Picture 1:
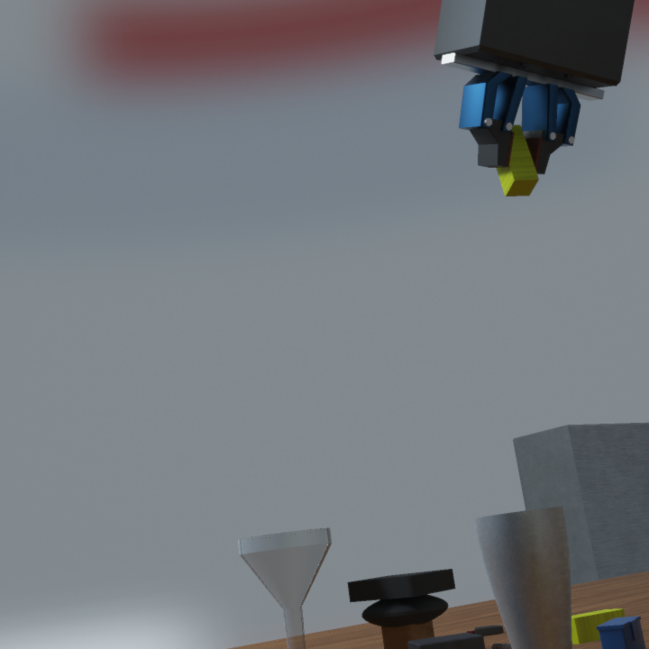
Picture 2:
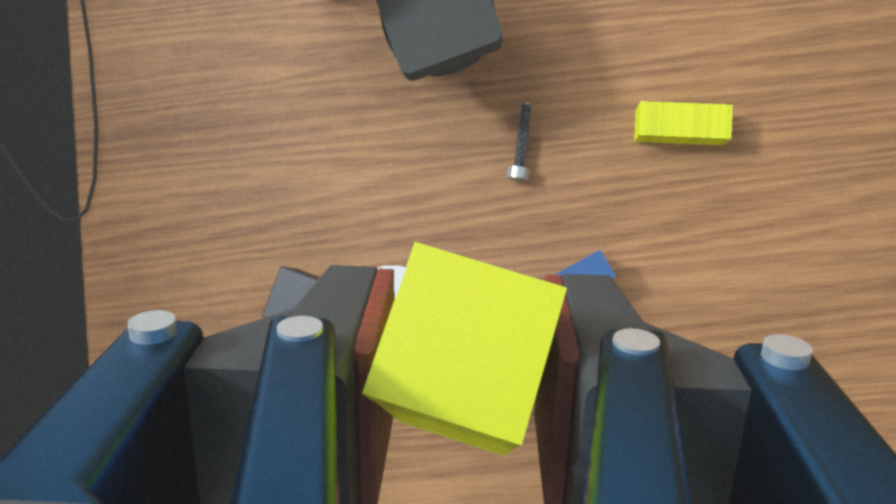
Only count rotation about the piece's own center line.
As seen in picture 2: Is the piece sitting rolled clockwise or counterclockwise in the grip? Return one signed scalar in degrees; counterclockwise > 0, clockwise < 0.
-15
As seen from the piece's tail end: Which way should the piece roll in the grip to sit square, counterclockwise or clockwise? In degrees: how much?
15 degrees counterclockwise
